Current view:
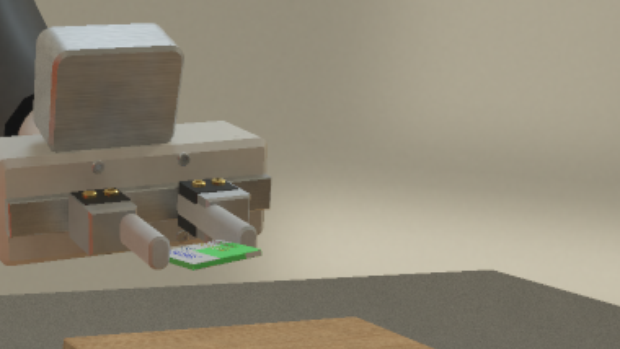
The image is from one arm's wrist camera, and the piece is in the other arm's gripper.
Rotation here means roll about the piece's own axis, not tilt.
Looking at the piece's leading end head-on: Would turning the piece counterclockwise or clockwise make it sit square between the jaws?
clockwise
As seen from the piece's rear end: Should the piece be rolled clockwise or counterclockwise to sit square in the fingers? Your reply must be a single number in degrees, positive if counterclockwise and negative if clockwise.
5
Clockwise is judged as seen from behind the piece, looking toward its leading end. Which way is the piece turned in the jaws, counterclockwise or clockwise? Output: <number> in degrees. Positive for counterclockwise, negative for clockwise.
-5
